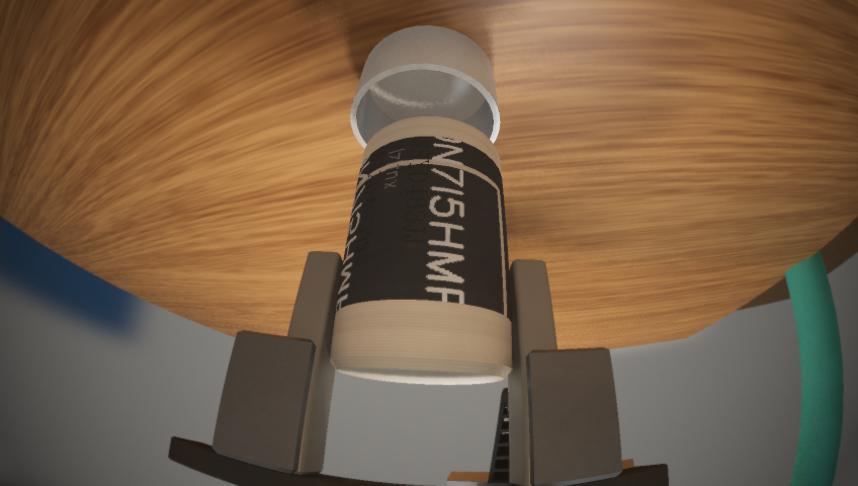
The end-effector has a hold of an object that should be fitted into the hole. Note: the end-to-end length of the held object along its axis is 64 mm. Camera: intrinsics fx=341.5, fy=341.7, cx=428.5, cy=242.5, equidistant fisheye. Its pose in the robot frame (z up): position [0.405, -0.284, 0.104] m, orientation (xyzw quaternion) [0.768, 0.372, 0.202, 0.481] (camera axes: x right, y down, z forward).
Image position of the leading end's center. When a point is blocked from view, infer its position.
(431, 162)

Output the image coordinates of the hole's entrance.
(424, 125)

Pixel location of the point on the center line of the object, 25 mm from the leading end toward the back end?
(427, 232)

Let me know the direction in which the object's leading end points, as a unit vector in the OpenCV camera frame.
[0.04, -0.89, 0.46]

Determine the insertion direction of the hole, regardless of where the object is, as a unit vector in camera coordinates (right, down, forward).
[0.05, -0.89, 0.46]

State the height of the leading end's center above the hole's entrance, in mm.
10.1

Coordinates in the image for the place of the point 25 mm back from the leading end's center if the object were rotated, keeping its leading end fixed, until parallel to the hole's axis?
(427, 232)

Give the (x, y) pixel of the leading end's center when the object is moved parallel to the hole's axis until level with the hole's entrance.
(432, 140)

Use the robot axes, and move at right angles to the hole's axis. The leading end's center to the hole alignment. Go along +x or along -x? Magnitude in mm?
6.6 mm -x

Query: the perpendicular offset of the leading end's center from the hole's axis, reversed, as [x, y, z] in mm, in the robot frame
[-6.6, 2.0, 0.0]

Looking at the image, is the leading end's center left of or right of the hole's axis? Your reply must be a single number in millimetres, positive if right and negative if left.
3.0

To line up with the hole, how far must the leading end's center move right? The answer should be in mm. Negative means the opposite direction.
-3.0

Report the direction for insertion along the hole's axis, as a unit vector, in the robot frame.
[0.00, 0.00, -1.00]

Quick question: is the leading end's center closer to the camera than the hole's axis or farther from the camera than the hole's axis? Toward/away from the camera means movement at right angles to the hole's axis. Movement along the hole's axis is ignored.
Farther

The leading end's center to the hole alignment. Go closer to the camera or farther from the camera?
Closer
